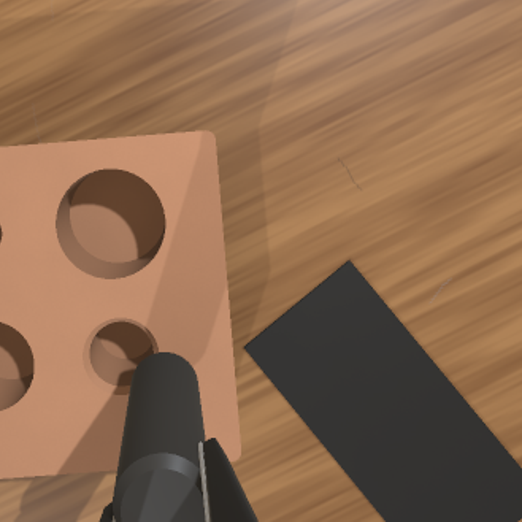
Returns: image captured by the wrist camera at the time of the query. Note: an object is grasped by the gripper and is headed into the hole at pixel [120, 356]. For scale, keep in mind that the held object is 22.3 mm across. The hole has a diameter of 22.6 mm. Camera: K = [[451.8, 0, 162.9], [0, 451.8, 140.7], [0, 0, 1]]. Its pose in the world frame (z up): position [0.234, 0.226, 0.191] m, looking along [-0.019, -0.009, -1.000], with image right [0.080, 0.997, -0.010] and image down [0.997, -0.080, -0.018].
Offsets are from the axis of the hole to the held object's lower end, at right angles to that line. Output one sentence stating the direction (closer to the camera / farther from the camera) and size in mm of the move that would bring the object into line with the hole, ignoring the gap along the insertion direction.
Move it 4.4 mm closer to the camera.
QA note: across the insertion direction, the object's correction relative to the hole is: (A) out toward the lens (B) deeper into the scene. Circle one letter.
A
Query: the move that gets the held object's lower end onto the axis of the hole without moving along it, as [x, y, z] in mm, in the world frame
[-7.4, -14.7, 0.0]
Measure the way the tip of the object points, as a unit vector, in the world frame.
[0.00, 0.00, -1.00]
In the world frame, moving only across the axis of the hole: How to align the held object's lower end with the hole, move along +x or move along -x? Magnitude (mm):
7.4 mm -x
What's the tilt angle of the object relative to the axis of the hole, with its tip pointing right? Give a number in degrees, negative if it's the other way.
0
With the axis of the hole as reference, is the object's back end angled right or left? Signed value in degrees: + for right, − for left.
0
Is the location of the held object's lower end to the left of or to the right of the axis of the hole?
Right
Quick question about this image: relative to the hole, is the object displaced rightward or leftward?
It's displaced rightward.
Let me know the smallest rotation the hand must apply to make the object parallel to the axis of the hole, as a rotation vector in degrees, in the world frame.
[0, 0, 0]
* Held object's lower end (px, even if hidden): x=164, y=382
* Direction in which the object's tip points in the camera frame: [0.01, 0.02, 1.00]
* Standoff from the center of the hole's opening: 5.5 mm
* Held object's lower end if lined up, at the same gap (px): x=119, y=363
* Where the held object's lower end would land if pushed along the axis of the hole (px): x=164, y=374
